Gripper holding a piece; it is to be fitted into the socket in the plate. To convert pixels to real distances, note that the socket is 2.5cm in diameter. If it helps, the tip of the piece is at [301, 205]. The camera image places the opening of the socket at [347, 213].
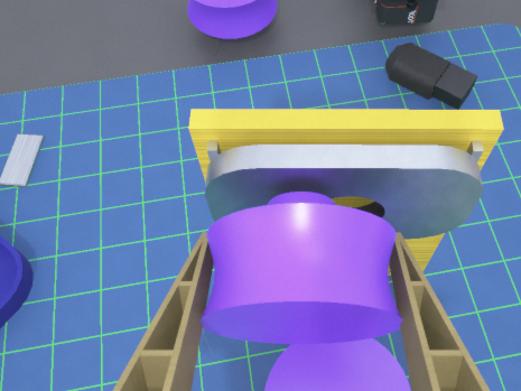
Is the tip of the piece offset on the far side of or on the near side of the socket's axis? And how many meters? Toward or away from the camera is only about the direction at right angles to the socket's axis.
0.0122 m to the near side

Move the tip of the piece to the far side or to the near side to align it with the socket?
Far side

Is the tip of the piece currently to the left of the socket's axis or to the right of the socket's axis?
Left

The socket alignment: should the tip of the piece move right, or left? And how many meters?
0.0149 m right

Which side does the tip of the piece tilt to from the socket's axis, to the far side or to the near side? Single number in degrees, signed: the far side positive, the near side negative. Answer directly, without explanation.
-3

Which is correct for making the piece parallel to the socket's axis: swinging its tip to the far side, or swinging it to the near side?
Far side

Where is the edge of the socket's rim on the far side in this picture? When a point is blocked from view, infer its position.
[346, 228]

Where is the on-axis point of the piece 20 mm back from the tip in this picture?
[301, 267]

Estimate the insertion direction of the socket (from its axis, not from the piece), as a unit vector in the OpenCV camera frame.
[0.00, -0.86, 0.51]

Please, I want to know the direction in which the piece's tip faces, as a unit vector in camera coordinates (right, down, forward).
[0.00, -0.88, 0.47]

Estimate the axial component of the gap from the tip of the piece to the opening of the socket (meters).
0.0027

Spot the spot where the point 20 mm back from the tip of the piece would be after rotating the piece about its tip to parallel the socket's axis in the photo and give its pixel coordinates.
[301, 266]

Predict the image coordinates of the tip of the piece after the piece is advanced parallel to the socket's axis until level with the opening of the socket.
[301, 198]
